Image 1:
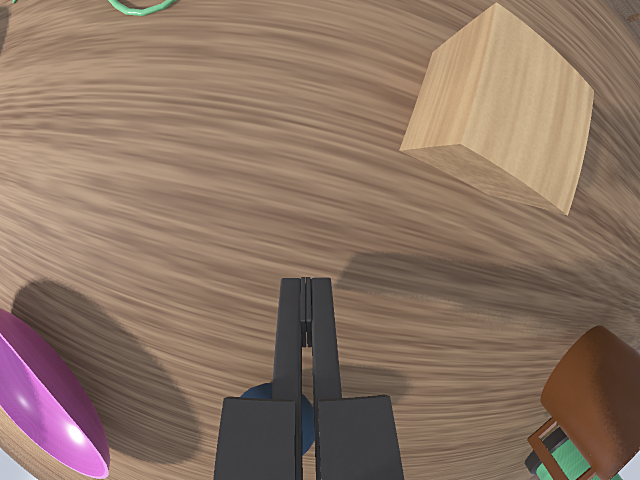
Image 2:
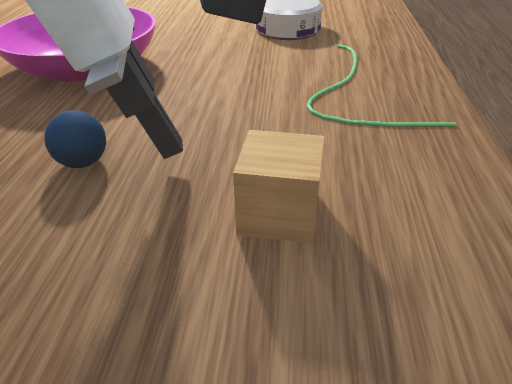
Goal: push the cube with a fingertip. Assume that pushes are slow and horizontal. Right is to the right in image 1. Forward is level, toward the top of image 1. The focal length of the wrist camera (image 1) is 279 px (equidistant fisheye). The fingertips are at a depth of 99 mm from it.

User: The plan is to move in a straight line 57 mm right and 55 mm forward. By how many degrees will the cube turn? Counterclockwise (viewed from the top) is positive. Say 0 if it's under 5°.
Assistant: 0
